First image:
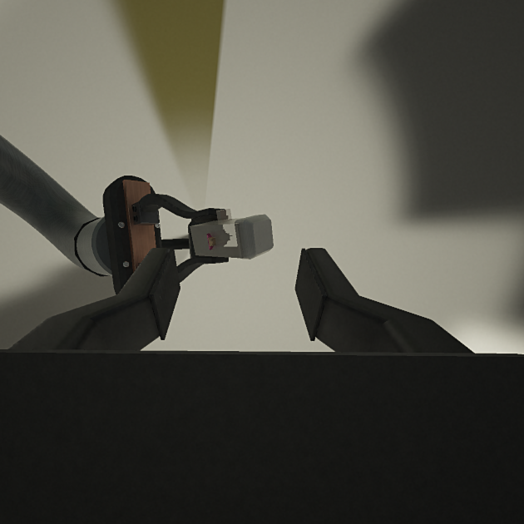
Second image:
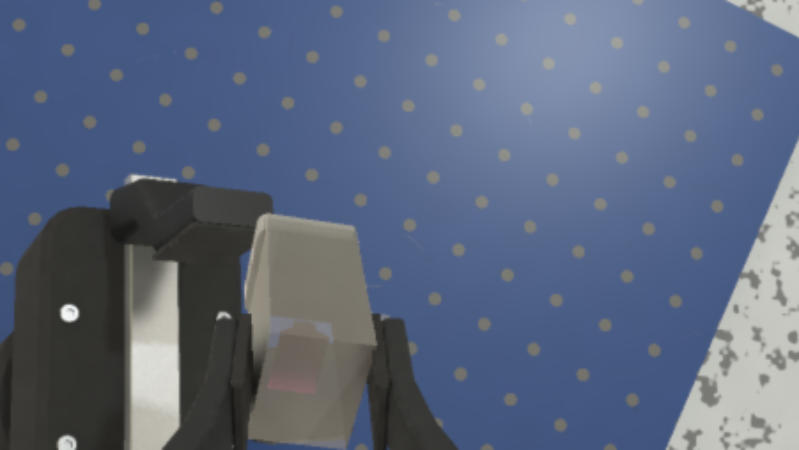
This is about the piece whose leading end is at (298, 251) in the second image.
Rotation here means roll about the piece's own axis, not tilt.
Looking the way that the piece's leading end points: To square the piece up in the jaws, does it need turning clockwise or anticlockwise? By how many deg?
11° anticlockwise

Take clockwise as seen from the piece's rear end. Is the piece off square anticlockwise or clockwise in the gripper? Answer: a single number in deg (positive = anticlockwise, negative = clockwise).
-11

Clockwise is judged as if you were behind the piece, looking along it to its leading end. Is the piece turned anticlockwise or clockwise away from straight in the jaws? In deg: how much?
11° clockwise

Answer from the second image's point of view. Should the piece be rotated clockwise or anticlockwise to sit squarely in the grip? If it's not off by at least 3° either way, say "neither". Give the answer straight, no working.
anticlockwise
